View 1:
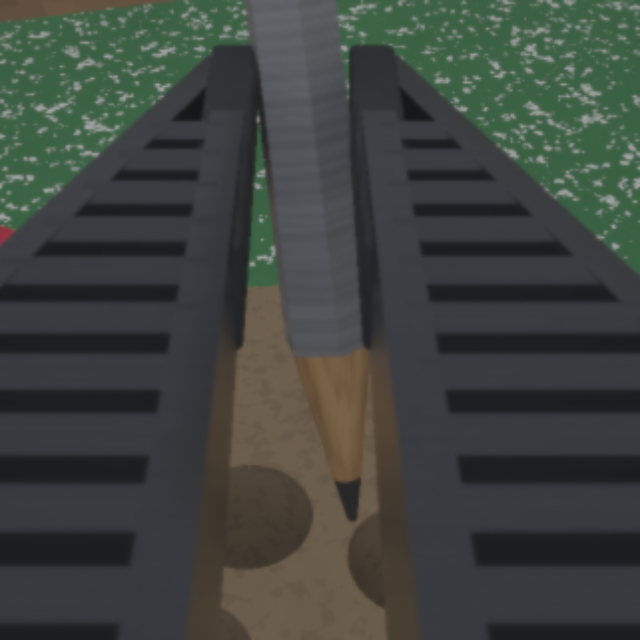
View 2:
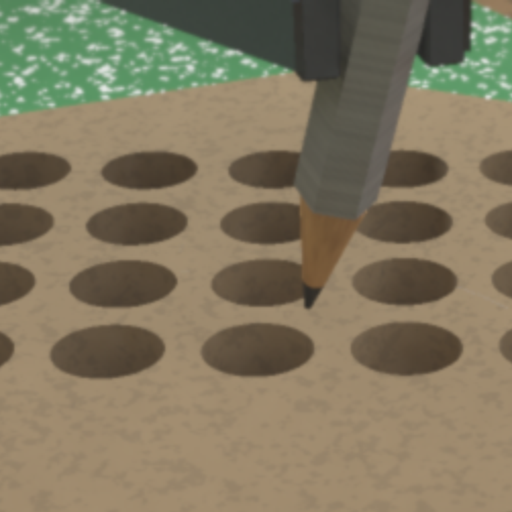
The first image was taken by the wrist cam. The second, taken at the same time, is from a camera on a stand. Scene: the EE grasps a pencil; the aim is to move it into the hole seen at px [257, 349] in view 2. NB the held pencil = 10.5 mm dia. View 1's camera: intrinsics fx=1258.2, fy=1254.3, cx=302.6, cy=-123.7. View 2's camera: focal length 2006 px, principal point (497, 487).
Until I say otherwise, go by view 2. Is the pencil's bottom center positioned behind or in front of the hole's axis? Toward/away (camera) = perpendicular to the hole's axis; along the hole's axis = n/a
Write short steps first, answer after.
View 2: bottom at (307, 306), hole at (257, 349)
View 1: bottom at (352, 519), hole at (414, 558)
Let g be the gap along the axis, d the offset away from view 2's camera, and s the offset to the right in view 2
s ≈ 6.7 mm
In view 2 it looks 5.3 mm out along the axis: 0.88 g + 0.48 d - 0.01 s = 5.3
In view 1 it looks 3.1 mm out along the axis: 0.68 g - 0.73 d + 0.1 s = 3.1
Solving: g = 5.2 mm, d = 1.6 mm
Final answer: behind

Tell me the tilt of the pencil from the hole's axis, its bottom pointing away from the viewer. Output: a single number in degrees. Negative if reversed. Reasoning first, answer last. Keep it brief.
If it were straight, the pencil would be seen about 63° from end-on
It's seen about 47° from end-on
Its upper end leans 63 - 47 = 16° toward the viewer, so its bottom points away from the viewer
Final answer: 16

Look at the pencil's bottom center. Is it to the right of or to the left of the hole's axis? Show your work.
Bottom at (307, 306), hole at (257, 349)
Gap along the axis ≈ 5.3 mm
Pushed straight in, it lands at (309, 342)
Its miss has a component of 51.6 px to the right
Scale that way ≈ 7.64 px/mm
Offset = 51.6 / 7.64 = 6.8 mm
Final answer: right

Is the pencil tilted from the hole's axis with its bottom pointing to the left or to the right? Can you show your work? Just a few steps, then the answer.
Bottom at (307, 306)
30 mm back along its center line: (351, 128)
If it were straight, that would be at (299, 89)
The difference has a component of 48.6 px to the right
At about 8.28 px/mm, that's 48.6 / 8.28 = 5.9 mm
Its upper end leans asin(5.9 / 30) = 11° that way, so its bottom points to the left
Final answer: left
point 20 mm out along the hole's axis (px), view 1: (420, 412)
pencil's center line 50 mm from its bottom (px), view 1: (297, 65)
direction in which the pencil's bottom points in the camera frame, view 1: [0.12, 0.99, 0.00]
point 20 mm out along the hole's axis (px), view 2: (250, 210)
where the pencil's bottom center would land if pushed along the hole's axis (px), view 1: (351, 556)

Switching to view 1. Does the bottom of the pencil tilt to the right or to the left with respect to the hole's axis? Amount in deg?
right, 8°

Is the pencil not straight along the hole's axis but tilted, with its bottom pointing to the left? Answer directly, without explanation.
no

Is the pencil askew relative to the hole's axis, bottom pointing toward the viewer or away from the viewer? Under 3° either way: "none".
toward

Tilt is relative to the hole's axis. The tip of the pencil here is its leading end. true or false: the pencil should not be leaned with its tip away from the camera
false
